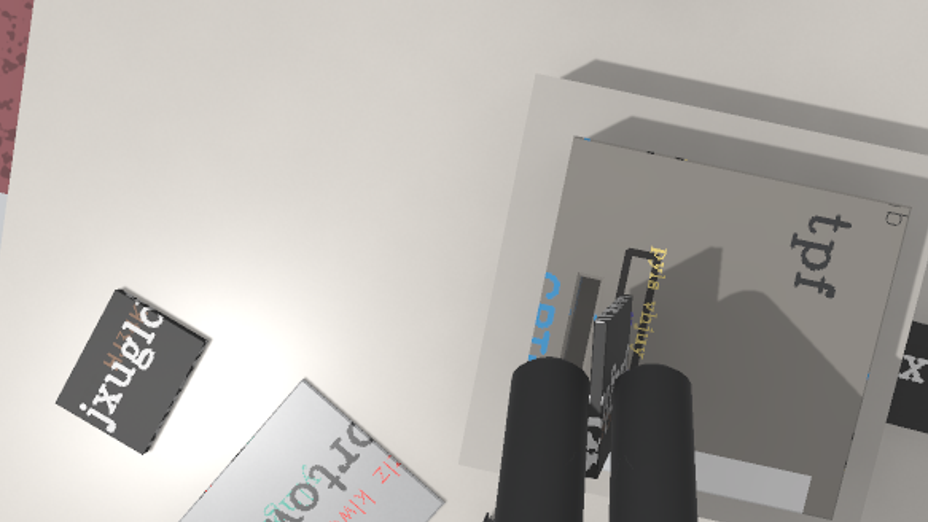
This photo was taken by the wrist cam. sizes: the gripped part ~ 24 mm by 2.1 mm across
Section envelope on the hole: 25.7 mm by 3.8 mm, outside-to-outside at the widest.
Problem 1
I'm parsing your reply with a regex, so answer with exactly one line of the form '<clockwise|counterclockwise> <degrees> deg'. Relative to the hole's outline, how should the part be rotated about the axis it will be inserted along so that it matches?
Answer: clockwise 8 deg

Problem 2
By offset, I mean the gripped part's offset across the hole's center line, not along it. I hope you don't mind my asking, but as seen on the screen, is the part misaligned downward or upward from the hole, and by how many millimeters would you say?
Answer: Downward, 2 mm

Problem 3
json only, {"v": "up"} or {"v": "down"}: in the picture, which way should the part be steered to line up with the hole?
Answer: {"v": "up"}

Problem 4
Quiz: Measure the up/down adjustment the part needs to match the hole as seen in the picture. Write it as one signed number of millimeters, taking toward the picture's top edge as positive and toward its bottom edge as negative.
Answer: +2 mm

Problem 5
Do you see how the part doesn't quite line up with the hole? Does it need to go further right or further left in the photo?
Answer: It needs to go further left.

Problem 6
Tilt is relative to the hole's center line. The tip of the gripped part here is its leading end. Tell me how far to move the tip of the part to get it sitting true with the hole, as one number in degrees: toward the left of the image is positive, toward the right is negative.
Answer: 7°
